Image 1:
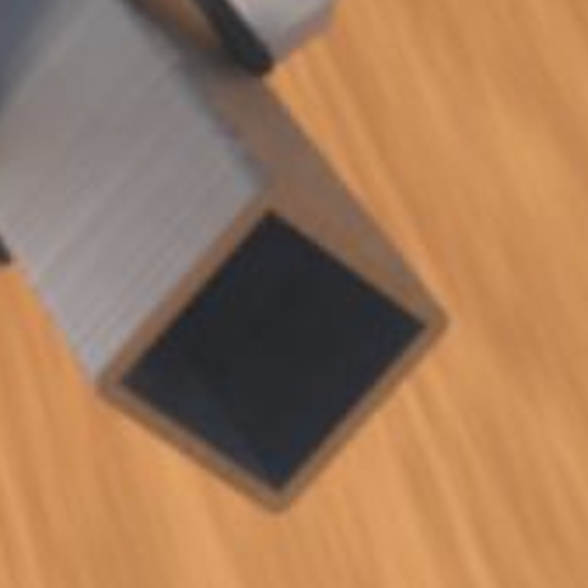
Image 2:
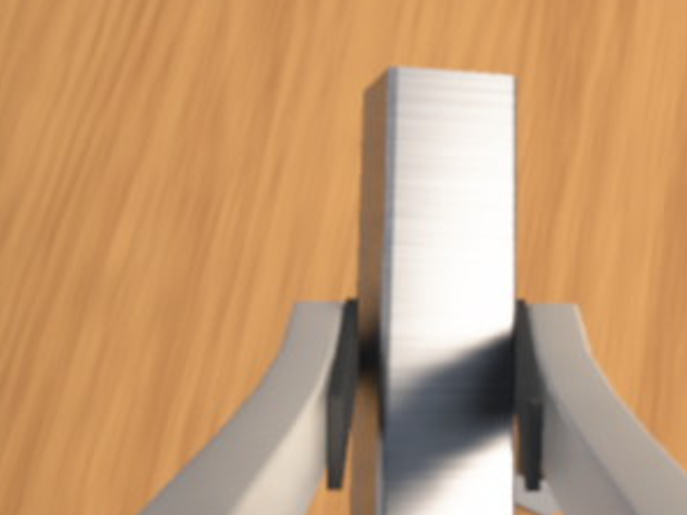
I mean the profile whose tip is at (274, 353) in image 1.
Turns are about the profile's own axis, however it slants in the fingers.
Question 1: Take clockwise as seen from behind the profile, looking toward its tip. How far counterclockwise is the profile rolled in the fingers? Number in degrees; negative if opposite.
-15
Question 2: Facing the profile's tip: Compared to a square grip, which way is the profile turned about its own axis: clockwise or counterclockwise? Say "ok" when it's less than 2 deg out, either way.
Counterclockwise
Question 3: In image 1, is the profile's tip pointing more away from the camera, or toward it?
Toward
